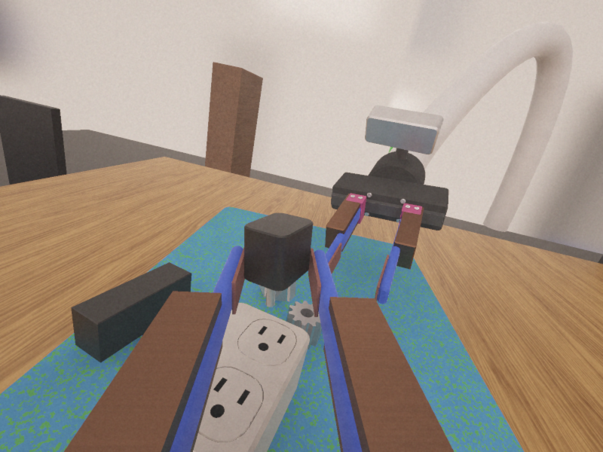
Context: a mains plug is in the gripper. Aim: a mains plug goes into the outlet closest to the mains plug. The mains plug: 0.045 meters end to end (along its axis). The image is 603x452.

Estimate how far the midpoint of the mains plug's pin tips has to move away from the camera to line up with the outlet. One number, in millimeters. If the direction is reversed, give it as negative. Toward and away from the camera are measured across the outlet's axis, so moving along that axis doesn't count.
-0.2
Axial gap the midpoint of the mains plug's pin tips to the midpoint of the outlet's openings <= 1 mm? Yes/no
No
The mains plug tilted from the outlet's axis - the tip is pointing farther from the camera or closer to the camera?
Closer
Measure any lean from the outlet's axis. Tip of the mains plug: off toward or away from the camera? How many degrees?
Toward, 3°
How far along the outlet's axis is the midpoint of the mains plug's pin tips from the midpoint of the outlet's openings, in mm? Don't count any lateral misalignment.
28.7 mm
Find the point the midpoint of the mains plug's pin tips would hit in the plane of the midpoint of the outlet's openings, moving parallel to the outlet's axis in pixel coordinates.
(268, 339)
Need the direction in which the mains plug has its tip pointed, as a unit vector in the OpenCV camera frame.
[-0.07, 0.94, 0.33]
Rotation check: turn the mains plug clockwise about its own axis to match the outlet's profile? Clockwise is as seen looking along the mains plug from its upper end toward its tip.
No
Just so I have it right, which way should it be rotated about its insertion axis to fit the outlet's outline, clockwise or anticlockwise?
Anticlockwise
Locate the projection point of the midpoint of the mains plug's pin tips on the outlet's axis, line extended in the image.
(276, 300)
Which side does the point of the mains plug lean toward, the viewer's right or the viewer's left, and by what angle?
The viewer's right, 7°
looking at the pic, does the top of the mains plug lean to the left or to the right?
left
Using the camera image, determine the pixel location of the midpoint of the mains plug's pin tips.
(276, 299)
